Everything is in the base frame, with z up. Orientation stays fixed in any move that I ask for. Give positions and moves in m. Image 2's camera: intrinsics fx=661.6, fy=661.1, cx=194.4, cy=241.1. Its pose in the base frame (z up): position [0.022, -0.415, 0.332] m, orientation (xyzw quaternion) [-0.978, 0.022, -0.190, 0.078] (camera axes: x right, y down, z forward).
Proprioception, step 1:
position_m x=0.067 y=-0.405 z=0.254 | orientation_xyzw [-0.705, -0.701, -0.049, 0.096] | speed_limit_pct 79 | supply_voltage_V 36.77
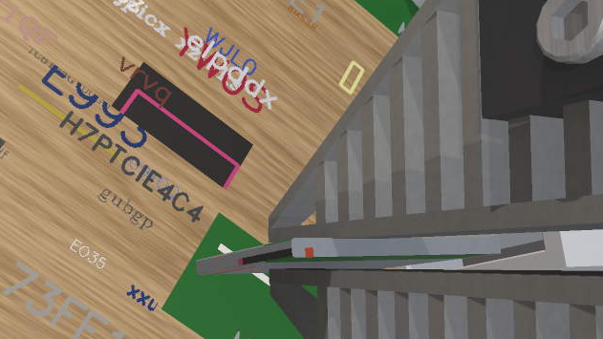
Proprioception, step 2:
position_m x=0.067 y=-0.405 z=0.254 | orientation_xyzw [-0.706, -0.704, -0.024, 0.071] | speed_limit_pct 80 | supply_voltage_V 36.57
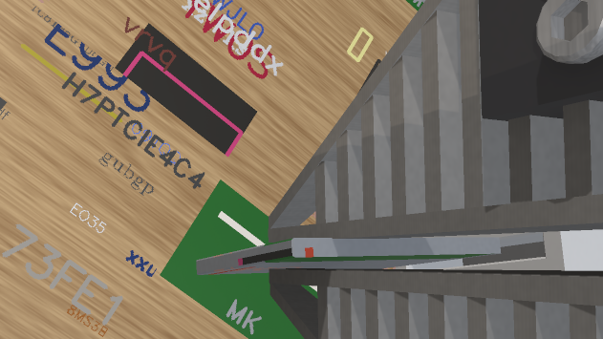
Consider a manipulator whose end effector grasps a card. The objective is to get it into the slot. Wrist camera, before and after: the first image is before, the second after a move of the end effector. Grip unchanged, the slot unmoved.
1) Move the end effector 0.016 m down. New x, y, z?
x=0.067 y=-0.405 z=0.238
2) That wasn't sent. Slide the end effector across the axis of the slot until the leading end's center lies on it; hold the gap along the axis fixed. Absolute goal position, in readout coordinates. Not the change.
x=0.067 y=-0.405 z=0.254
